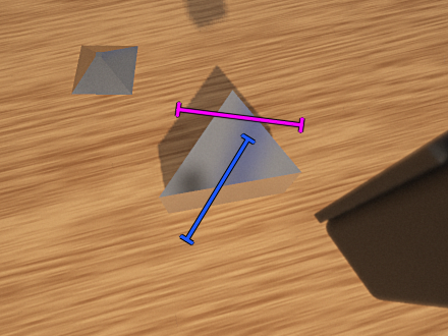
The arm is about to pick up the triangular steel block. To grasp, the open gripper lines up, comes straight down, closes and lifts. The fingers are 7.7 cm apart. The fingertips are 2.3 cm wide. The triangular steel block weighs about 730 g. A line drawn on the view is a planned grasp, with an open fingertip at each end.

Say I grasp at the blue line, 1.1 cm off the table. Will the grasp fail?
Yes
